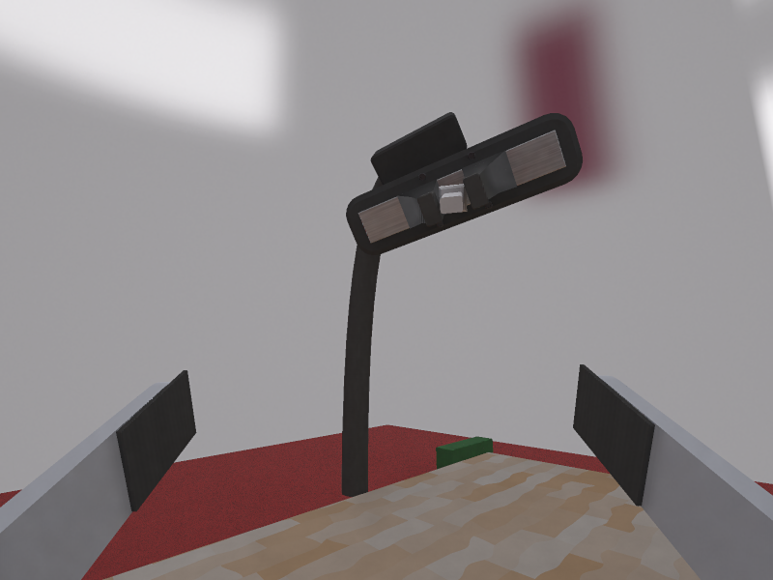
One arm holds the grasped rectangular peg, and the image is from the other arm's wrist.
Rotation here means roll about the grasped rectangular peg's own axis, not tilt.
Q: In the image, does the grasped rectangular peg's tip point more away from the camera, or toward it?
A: toward

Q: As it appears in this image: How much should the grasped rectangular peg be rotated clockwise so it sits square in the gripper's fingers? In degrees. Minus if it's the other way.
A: -16

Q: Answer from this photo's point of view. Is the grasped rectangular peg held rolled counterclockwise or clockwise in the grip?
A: clockwise
